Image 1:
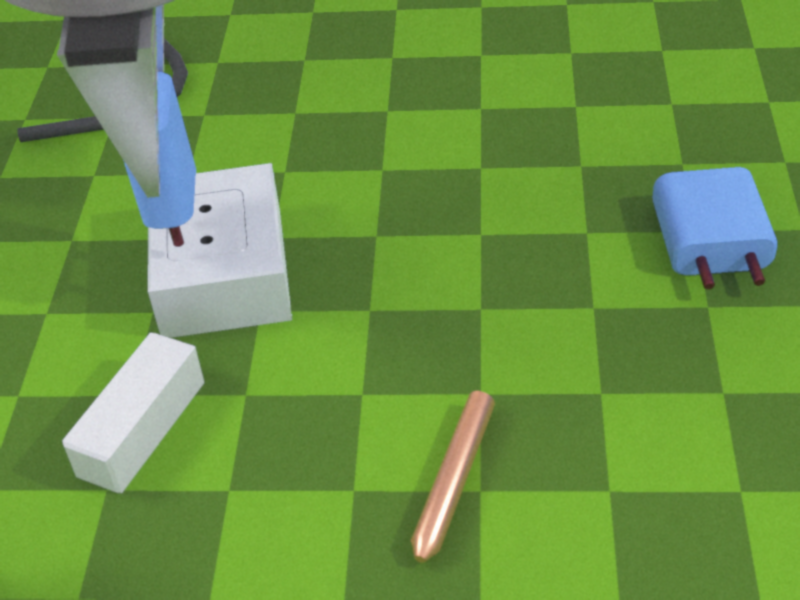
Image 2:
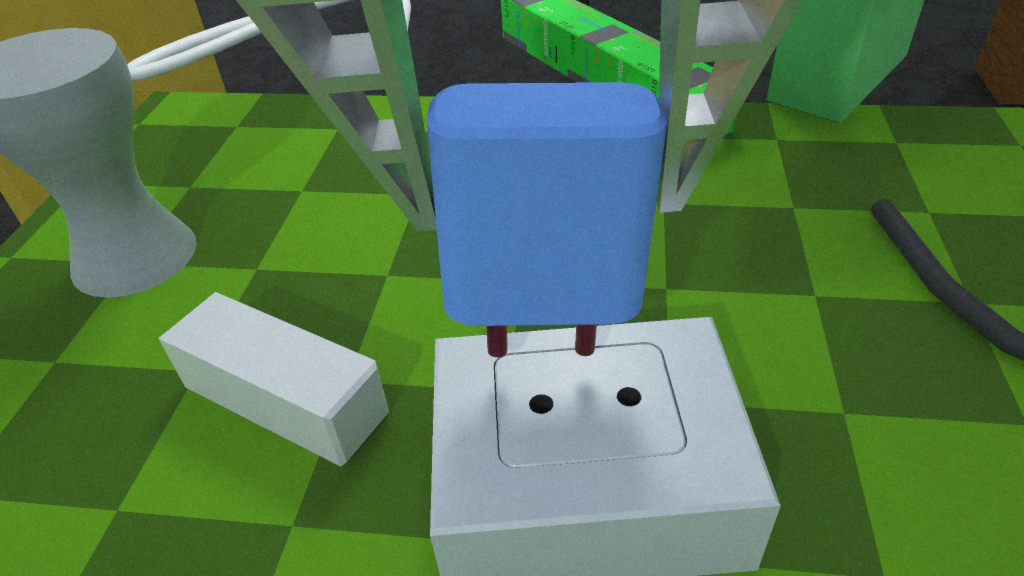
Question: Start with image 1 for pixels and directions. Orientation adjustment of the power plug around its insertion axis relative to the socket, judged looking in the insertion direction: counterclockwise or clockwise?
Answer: counterclockwise
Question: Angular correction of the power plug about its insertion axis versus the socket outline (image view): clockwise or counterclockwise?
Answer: counterclockwise
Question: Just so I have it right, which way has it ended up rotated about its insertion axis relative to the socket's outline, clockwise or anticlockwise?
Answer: Clockwise
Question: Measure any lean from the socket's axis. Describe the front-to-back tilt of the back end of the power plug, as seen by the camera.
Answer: Leaning away from the camera
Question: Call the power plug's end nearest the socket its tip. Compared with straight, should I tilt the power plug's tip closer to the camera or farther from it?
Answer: Farther from the camera.
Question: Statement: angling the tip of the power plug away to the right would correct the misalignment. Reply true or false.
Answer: false
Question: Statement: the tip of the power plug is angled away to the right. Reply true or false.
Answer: true
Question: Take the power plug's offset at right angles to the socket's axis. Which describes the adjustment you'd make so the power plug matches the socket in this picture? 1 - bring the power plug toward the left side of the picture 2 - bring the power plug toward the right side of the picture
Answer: 2
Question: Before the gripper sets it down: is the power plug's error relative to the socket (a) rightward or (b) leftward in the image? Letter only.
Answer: b
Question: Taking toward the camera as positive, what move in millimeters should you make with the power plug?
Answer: -7.3 mm
